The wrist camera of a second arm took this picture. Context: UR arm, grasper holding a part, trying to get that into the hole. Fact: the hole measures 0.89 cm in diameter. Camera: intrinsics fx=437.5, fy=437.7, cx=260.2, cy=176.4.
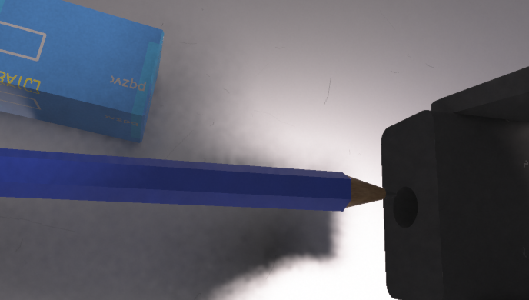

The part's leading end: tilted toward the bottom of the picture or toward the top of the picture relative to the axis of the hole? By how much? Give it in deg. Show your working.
Leading end at (395, 194)
50 mm back along its center line: (155, 181)
If it were straight, that would be at (155, 181)
The difference has a component of 0.0 px toward the top of the picture
At about 5.5 px/mm, that's 0.0 / 5.5 = 0.0 mm
Its tail end leans asin(0.0 / 50) = 0° that way
Answer: 0°
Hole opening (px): (404, 207)
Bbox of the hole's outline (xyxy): [393, 186, 417, 228]
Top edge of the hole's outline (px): (405, 186)
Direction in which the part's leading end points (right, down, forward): [0.96, 0.06, 0.28]
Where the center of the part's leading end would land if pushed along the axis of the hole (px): (404, 195)
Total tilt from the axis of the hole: 0°
